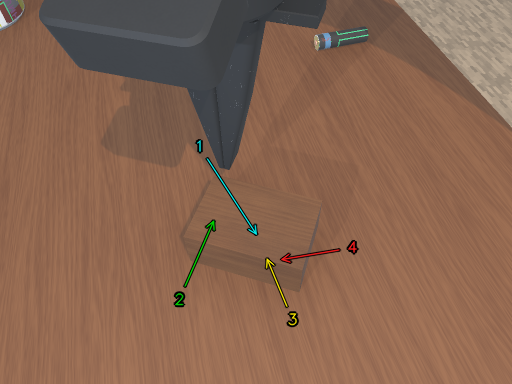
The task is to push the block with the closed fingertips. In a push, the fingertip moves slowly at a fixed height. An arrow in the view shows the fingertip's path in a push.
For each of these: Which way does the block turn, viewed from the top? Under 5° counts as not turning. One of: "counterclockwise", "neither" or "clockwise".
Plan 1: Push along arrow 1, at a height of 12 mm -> counterclockwise
